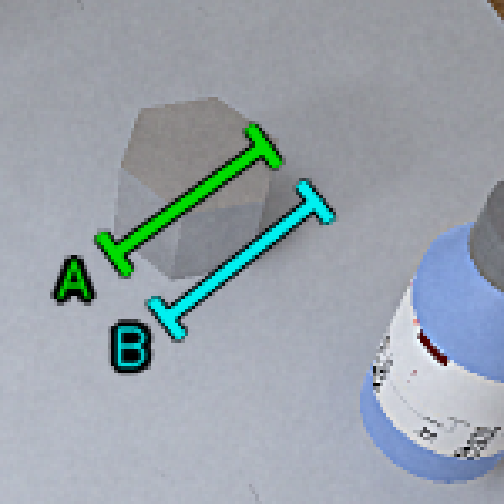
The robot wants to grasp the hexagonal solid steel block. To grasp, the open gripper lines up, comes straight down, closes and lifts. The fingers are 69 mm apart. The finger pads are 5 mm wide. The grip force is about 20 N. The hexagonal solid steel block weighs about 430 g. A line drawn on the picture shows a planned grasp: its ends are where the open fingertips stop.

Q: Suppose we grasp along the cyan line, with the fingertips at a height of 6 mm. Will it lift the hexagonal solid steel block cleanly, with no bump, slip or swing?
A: No.
